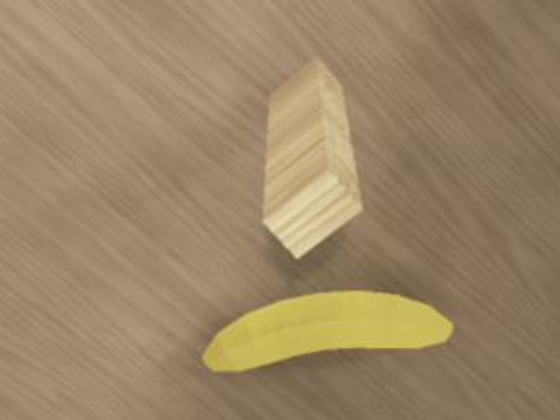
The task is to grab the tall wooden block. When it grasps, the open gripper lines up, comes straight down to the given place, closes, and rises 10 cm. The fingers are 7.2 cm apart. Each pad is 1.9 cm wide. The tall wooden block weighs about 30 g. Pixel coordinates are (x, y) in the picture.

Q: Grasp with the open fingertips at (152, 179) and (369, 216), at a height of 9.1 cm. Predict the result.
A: A finger catches its edge, and pushes it aside.
